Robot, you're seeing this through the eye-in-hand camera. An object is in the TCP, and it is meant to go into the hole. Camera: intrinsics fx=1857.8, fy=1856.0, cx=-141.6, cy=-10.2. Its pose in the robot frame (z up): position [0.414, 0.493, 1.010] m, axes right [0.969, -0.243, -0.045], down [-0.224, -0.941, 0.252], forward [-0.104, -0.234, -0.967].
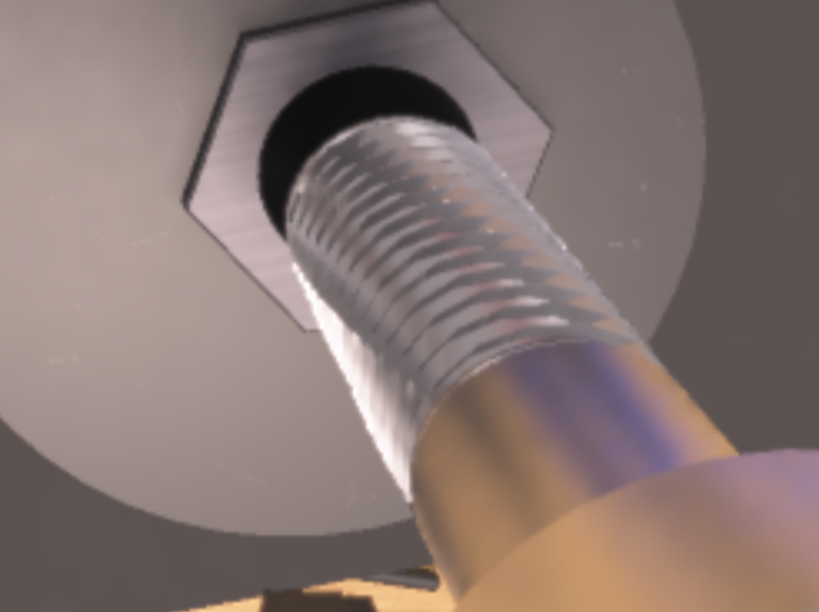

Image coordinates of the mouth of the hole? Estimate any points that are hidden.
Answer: (368, 170)

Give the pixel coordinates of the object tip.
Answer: (393, 216)

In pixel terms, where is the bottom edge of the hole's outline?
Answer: (360, 273)

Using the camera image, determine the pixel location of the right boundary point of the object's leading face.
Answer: (495, 217)

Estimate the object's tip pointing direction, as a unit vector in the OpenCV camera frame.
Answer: [0.04, -0.25, 0.97]

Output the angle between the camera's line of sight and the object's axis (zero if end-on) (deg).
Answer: 25°

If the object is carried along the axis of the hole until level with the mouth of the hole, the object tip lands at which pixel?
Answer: (367, 175)

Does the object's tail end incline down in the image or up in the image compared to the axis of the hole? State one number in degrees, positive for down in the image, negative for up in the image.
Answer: 0

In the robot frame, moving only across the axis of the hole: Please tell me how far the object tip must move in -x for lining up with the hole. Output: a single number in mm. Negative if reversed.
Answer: 0

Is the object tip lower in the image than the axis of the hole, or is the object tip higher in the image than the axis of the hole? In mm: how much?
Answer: 0 mm

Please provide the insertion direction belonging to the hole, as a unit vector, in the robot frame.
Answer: [0.00, 0.00, -1.00]

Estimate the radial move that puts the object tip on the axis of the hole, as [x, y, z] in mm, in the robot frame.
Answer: [0.2, 0.4, 0.0]

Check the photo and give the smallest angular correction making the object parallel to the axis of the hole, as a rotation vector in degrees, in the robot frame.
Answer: [0, 0, 0]
